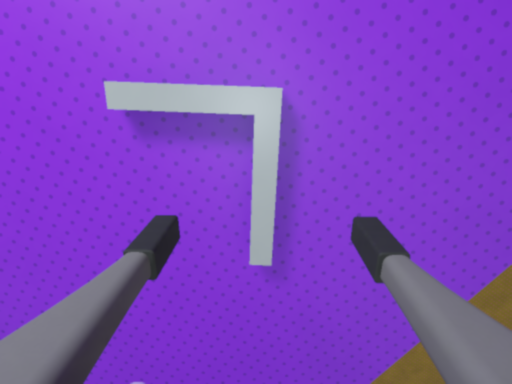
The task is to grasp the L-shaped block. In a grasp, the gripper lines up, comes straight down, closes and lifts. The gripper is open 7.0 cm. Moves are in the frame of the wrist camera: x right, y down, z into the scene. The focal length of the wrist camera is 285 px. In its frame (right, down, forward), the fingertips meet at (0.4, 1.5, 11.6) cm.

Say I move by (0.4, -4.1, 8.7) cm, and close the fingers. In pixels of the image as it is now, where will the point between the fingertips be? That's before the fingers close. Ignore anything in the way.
(266, 155)

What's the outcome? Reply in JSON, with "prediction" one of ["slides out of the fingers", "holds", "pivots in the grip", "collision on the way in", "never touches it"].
{"prediction": "never touches it"}

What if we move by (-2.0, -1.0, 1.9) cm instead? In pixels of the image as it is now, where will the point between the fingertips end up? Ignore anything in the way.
(220, 201)

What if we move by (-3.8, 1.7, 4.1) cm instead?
(193, 249)

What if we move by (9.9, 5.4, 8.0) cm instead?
(404, 291)

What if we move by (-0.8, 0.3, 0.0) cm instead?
(244, 235)

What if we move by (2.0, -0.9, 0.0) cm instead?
(312, 206)

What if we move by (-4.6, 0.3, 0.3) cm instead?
(153, 233)

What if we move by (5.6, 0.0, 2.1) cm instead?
(380, 222)
